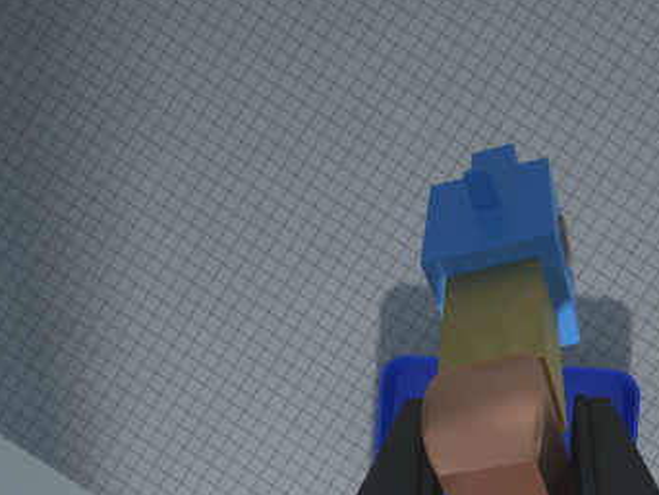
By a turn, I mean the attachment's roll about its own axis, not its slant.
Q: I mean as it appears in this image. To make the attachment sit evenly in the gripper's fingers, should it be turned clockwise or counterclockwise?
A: clockwise

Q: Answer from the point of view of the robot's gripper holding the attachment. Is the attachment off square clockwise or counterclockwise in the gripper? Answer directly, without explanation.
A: counterclockwise

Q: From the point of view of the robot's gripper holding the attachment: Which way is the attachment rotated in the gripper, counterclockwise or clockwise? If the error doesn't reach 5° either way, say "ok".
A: counterclockwise
